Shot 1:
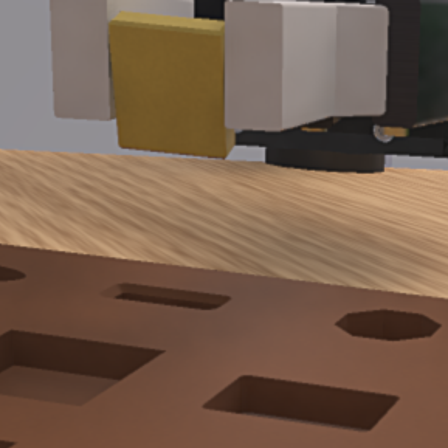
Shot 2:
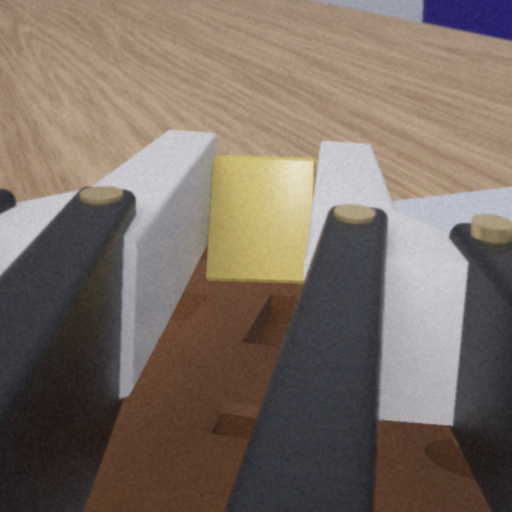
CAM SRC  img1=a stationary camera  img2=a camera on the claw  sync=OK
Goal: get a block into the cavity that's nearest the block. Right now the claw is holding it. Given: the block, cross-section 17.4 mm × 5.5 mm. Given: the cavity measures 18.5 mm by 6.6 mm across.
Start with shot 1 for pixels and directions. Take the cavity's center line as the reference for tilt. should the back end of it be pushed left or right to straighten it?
right
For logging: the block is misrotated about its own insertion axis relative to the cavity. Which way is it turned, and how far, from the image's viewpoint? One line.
counterclockwise 8 degrees
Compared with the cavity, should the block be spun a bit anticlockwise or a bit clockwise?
clockwise
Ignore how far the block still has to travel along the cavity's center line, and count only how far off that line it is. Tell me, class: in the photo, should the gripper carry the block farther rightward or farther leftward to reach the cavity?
It should carry it farther leftward.
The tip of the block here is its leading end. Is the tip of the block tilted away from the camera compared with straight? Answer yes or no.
yes
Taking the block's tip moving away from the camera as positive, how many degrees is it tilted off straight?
13°
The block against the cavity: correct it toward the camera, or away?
away
